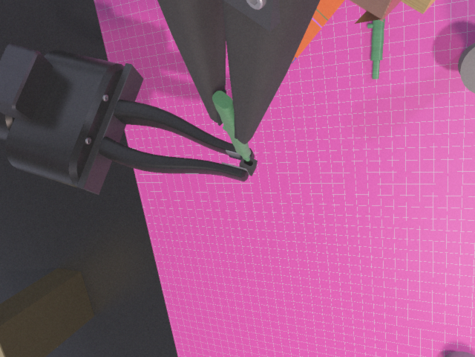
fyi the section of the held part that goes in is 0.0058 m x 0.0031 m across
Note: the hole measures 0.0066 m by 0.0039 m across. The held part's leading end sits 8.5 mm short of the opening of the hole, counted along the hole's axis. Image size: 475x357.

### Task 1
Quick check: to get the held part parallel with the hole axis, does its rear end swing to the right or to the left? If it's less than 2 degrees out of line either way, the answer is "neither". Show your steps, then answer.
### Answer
Tip at (246, 158)
50 mm back along its center line: (235, 131)
If it were straight, that would be at (247, 136)
The difference has a component of 11.7 px to the left
At about 1.9 px/mm, that's 11.7 / 1.9 = 6.2 mm
Its rear end leans asin(6.2 / 50) = 7° that way, so its tip points to the right
So: right
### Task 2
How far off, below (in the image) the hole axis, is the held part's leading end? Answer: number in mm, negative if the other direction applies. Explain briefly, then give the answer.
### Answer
Tip at (246, 158), hole at (248, 162)
Gap along the axis ≈ 8.5 mm
Pushed straight in, it lands at (246, 160)
Its miss has a component of 1.4 px toward the top of the picture
Scale that way ≈ 1.45 px/mm
Offset = 1.4 / 1.45 = 1.0 mm
So: -1.0
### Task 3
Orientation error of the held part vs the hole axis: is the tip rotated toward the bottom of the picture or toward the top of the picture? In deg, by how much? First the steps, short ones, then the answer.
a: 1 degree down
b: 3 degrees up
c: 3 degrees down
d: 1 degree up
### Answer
Tip at (246, 158)
50 mm back along its center line: (235, 131)
If it were straight, that would be at (247, 136)
The difference has a component of 5.5 px toward the top of the picture
At about 1.85 px/mm, that's 5.5 / 1.85 = 3.0 mm
Its rear end leans asin(3.0 / 50) = 3° that way, so its tip points toward the bottom of the picture
So: c
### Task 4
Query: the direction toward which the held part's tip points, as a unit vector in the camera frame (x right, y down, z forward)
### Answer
[0.12, 0.21, 0.97]
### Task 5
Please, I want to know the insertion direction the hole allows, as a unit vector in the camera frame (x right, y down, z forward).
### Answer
[0.00, 0.15, 0.99]
